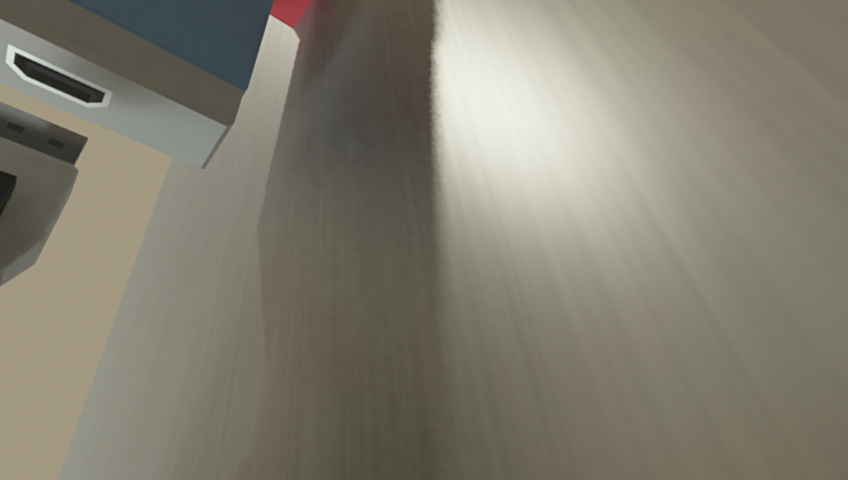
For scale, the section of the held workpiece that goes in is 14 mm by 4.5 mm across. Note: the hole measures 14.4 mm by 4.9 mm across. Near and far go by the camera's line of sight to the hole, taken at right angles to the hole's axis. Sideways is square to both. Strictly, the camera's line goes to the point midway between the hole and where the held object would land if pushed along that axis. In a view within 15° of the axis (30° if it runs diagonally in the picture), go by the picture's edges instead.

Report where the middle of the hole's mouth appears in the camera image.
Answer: [59, 81]
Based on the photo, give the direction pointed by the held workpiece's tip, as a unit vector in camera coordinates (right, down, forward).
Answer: [-0.02, -0.80, 0.60]
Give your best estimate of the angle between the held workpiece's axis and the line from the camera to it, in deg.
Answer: 51
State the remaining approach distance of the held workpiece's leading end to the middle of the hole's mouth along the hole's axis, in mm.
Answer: 7 mm
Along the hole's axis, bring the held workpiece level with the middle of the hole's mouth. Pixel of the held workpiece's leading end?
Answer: [60, 100]
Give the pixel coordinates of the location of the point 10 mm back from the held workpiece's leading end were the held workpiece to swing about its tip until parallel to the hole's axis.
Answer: [19, 167]
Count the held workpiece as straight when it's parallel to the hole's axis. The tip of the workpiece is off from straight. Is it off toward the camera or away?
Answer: away
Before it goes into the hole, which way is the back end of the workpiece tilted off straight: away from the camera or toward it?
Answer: The back end is tilted 2° toward the camera.
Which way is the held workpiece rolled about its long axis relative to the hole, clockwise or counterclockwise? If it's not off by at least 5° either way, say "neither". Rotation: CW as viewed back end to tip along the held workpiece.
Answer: neither
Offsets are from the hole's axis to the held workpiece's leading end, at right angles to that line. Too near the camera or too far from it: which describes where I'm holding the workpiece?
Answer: Too far from it.
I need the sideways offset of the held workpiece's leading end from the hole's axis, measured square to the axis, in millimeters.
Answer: 5
